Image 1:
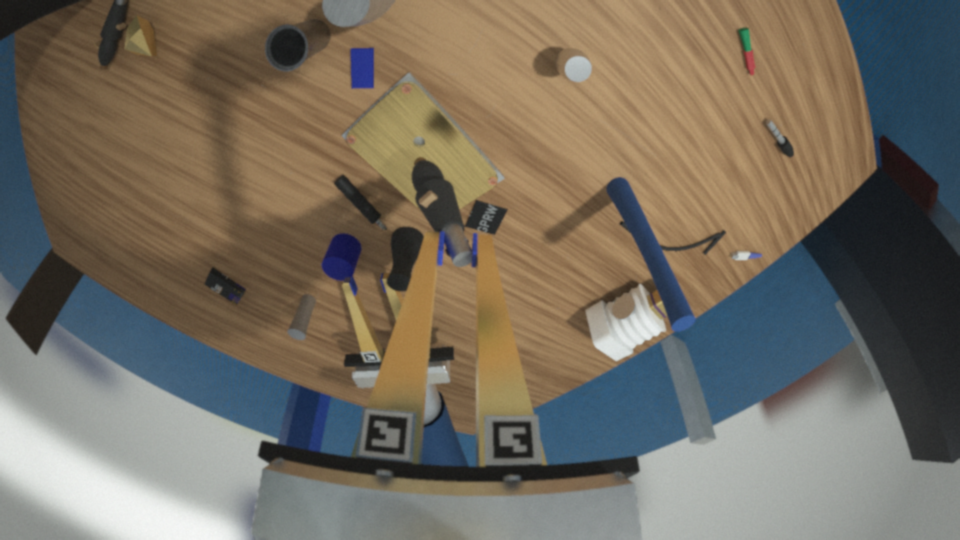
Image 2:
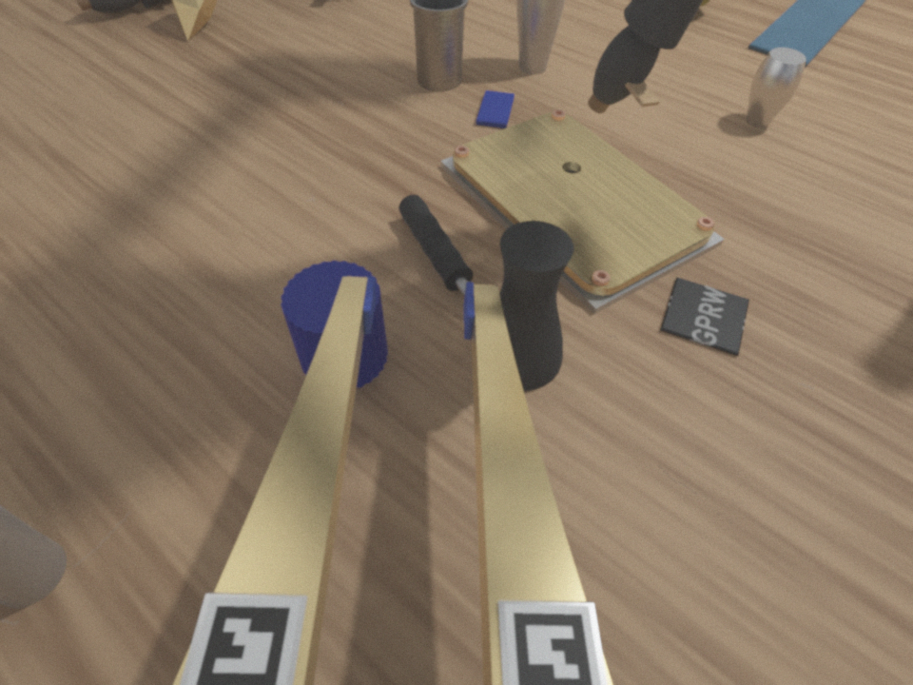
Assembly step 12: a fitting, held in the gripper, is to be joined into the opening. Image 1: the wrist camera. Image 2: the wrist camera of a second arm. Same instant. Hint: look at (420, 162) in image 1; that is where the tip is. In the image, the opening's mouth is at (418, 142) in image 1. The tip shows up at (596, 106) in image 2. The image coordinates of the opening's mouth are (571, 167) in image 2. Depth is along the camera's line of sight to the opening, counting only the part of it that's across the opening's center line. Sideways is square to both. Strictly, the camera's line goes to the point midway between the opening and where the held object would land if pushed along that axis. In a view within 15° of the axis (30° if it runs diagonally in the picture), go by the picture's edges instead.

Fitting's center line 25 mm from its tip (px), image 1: (430, 185)
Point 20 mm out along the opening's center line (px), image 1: (414, 155)
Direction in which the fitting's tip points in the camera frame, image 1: [-0.35, -0.74, 0.57]
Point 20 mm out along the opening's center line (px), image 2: (580, 125)
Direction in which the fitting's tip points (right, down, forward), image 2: [-0.35, 0.46, 0.81]
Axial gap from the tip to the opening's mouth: 29.0 mm
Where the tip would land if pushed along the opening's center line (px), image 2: (582, 169)
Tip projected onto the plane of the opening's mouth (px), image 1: (425, 142)

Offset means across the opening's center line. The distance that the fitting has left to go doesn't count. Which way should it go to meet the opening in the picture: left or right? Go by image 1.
Left

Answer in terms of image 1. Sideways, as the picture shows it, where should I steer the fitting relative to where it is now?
Further left

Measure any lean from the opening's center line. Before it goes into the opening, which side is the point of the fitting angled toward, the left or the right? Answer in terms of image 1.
It's angled toward the left.

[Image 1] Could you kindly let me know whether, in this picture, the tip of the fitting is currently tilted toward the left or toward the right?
The tip is tilted toward the left.

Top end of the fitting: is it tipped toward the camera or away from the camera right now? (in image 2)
toward
